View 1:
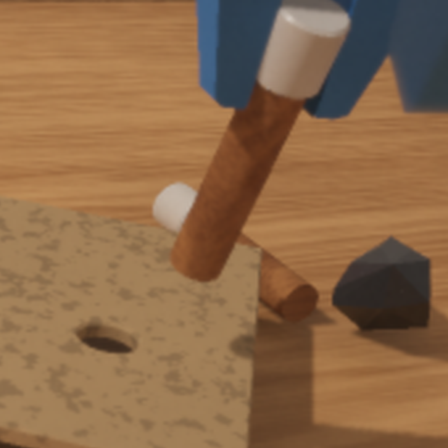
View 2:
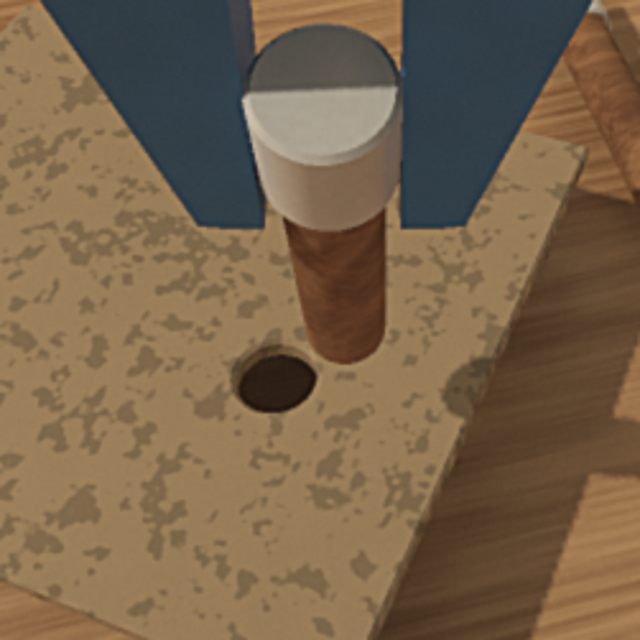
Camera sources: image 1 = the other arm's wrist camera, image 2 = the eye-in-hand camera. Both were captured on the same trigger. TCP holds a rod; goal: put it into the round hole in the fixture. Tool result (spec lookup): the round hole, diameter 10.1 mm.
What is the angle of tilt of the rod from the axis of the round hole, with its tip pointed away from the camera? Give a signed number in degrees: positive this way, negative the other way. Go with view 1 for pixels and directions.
+15

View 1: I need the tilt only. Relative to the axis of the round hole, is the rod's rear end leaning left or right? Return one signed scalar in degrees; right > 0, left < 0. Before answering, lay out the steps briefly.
Tip at (195, 263)
30 mm back along its center line: (265, 114)
If it were straight, that would be at (235, 84)
The difference has a component of 34.0 px right
At about 6.91 px/mm, that's 34.0 / 6.91 = 4.9 mm
Its rear end leans asin(4.9 / 30) = 9° that way, so its tip points left
Answer: +9

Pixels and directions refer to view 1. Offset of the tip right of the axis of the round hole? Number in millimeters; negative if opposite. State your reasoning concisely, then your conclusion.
Tip at (195, 263), round hole at (108, 336)
Gap along the axis ≈ 16.4 mm
Pushed straight in, it lands at (175, 352)
Its miss has a component of 68.4 px right
Scale that way ≈ 6.17 px/mm
Offset = 68.4 / 6.17 = 11.1 mm
Answer: +11.1

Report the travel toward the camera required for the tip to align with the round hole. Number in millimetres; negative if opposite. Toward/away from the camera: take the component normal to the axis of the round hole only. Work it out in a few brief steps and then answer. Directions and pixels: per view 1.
View 1: tip at (195, 263), round hole at (108, 336)
View 2: tip at (345, 326), round hole at (275, 375)
Let g be the gap along the axis, d the offset away from view 1's camera, and s the offset to the right in view 1
s ≈ 11.1 mm
In view 1 it looks 14.2 mm out along the axis: 0.89 g + 0.46 d - 0.01 s = 14.2
In view 2 it looks 8.5 mm across the axis (right is positive): 0.61 d + 0.8 s = 8.5
Solving: g = 16.4 mm, d = -0.6 mm
Answer: -0.6
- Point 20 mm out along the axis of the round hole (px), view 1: (130, 227)
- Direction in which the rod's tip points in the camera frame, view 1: [-0.21, 0.71, 0.68]
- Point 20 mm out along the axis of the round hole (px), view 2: (250, 272)
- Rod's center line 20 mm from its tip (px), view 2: (338, 253)
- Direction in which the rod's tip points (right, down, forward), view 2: [0.00, 0.30, 0.96]
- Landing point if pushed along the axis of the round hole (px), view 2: (356, 407)

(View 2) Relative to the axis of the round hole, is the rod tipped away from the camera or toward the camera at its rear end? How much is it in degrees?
Toward, 17°

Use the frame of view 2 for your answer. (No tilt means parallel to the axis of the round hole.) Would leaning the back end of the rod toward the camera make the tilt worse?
Yes
